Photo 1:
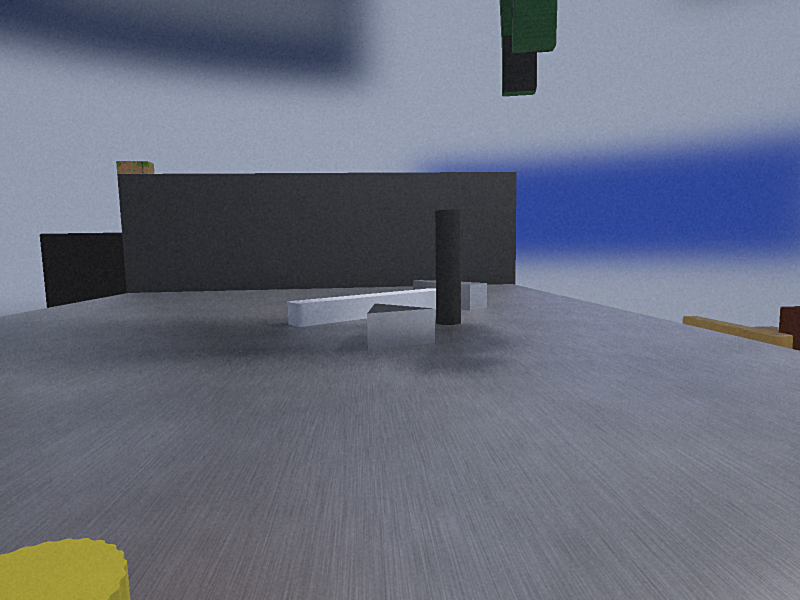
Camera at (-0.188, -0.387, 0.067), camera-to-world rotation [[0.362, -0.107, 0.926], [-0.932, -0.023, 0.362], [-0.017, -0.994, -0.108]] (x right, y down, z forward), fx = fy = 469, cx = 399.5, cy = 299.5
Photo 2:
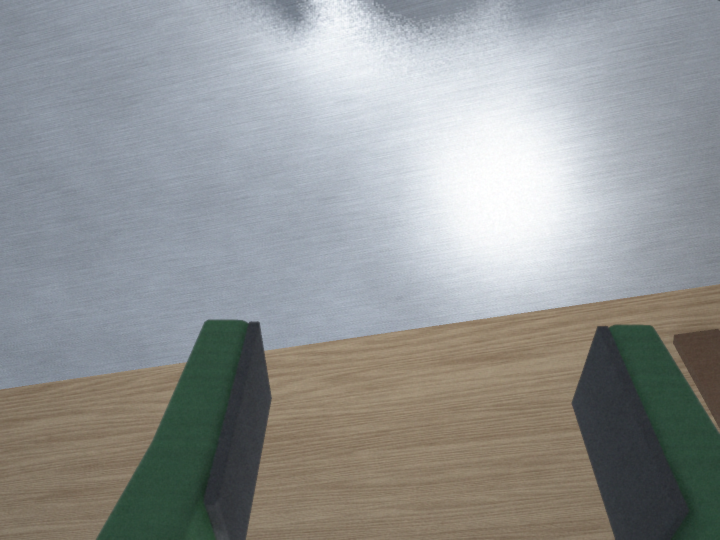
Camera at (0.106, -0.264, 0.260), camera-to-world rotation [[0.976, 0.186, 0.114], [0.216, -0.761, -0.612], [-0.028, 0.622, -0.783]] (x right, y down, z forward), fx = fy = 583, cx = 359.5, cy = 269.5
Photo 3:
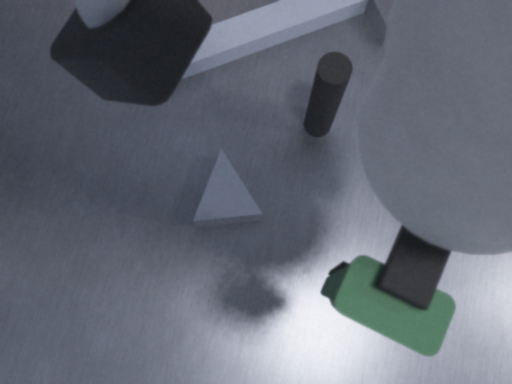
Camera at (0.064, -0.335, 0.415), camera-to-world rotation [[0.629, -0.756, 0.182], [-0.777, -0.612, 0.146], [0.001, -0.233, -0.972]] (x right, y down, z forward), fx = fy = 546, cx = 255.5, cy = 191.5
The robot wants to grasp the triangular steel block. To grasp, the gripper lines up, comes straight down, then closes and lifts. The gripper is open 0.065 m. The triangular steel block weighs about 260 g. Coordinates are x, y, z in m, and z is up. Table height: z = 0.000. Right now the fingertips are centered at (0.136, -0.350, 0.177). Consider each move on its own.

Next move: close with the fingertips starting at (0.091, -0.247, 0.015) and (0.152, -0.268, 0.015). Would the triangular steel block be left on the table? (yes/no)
no

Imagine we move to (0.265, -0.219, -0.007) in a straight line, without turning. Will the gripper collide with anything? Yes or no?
Yes

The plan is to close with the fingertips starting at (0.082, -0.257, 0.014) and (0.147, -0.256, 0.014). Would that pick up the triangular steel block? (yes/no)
yes

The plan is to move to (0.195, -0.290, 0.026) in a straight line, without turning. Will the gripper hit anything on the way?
Yes.

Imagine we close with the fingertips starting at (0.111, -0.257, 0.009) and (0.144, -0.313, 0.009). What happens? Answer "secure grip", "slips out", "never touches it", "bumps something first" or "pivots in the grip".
bumps something first

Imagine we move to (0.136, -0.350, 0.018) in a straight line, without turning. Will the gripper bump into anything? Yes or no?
No
